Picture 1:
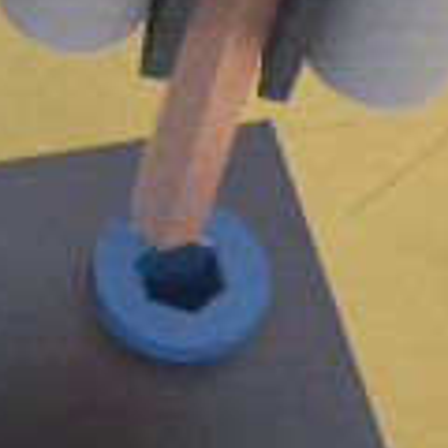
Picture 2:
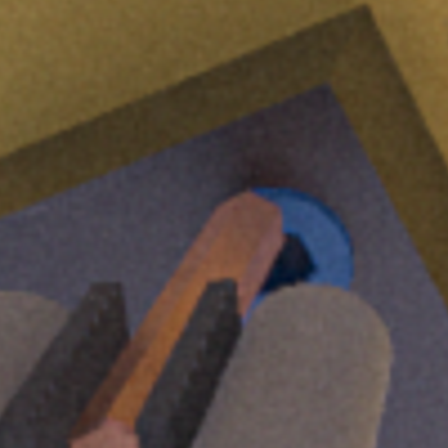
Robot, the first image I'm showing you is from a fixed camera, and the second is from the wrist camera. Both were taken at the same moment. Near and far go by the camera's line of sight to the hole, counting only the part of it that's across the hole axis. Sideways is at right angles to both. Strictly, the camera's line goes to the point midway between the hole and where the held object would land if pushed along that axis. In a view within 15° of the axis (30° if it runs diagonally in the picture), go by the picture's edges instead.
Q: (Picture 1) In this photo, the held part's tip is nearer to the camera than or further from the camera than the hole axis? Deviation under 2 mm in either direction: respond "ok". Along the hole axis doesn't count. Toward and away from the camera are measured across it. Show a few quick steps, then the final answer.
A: Picture 1: tip at (165, 217), hole at (181, 270)
Picture 2: tip at (251, 222), hole at (276, 265)
Let g be the gap along the axis, d the offset away from picture 1's camera, and s the offset to the right in picture 1
s ≈ -2.7 mm
In picture 1 it looks 3.5 mm out along the axis: 0.52 g + 0.86 d + 0.01 s = 3.5
In picture 2 it looks -2.9 mm out along the axis: 0.38 g - 0.9 d - 0.23 s = -2.9
Solving: g = 0.2 mm, d = 4.0 mm
So: Further
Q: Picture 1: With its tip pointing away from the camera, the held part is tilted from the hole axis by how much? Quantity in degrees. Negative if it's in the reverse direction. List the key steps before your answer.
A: Tip at (165, 217)
30 mm back along its center line: (228, 14)
If it were straight, that would be at (244, 11)
The difference has a component of 8.4 px nearer to the camera
At about 11.37 px/mm, that's 8.4 / 11.37 = 0.7 mm
Its back end leans asin(0.7 / 30) = 1° that way, so its tip points further from the camera
So: 1
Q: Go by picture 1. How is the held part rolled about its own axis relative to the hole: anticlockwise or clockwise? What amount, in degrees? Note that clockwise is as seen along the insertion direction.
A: Clockwise, 22 degrees
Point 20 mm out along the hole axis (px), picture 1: (233, 141)
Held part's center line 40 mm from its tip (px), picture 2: (140, 413)
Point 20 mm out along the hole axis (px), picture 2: (240, 348)
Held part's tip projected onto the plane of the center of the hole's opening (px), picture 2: (252, 221)
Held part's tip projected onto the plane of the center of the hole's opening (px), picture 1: (165, 219)
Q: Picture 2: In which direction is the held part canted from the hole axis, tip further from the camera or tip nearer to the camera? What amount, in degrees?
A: Nearer, 2 degrees
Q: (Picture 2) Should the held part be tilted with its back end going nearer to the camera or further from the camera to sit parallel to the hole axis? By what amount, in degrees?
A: Nearer, 2 degrees
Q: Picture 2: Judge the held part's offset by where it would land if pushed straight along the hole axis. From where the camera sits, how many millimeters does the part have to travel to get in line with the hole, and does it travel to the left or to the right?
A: 3.7 mm, to the right
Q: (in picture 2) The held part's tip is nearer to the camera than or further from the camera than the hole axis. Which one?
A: Nearer
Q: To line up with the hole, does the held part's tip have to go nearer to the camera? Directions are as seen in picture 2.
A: No
